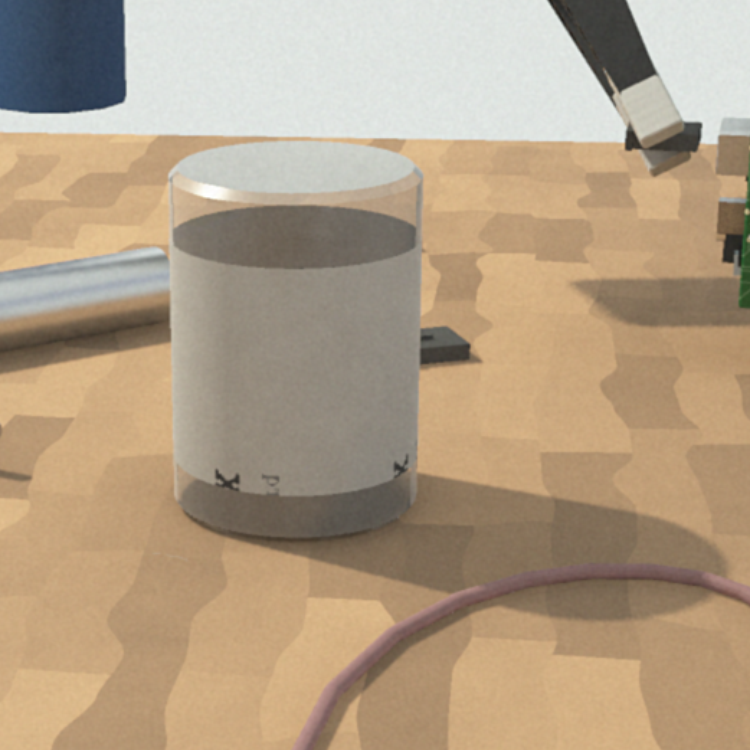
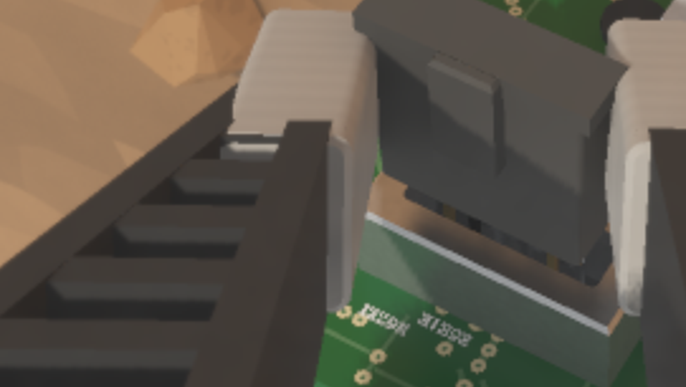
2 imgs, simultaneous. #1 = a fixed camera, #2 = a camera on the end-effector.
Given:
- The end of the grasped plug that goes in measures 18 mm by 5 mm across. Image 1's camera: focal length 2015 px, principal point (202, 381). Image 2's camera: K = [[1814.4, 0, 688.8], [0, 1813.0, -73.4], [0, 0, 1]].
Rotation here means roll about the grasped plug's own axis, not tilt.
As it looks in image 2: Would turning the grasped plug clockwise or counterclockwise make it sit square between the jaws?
Counterclockwise
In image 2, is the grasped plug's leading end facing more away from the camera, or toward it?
Away
